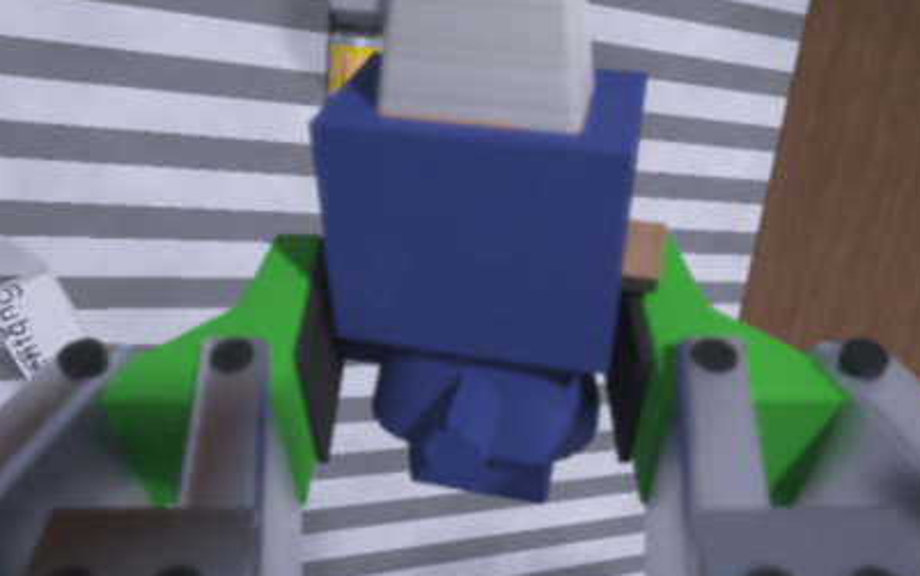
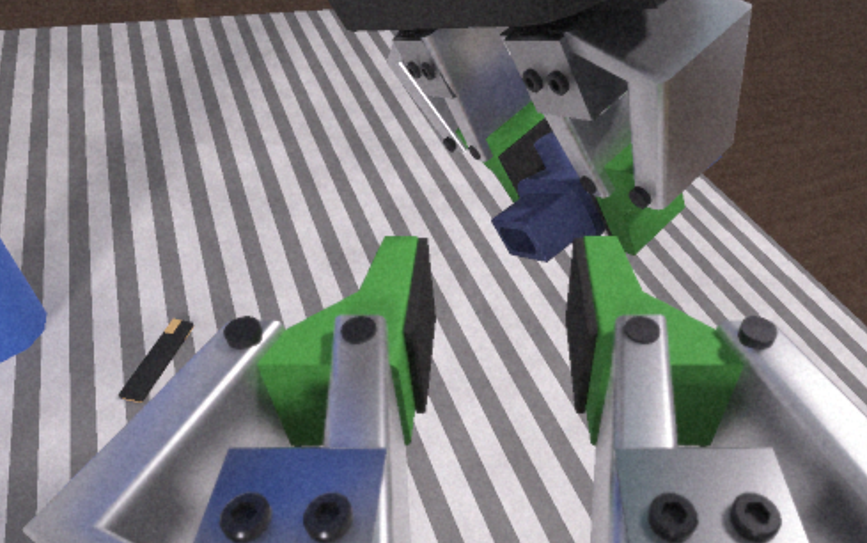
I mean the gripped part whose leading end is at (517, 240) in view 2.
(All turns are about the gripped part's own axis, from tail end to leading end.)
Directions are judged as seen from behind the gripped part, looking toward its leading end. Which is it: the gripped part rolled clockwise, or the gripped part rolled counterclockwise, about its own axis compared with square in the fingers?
Clockwise

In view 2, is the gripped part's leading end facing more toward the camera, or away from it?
Toward

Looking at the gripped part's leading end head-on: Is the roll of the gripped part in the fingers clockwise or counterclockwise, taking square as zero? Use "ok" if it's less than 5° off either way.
Counterclockwise

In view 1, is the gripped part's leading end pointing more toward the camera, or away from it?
Away

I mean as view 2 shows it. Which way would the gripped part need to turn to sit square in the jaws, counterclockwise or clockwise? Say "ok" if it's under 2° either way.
Clockwise

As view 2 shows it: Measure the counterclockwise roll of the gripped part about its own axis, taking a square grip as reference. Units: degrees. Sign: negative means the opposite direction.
13
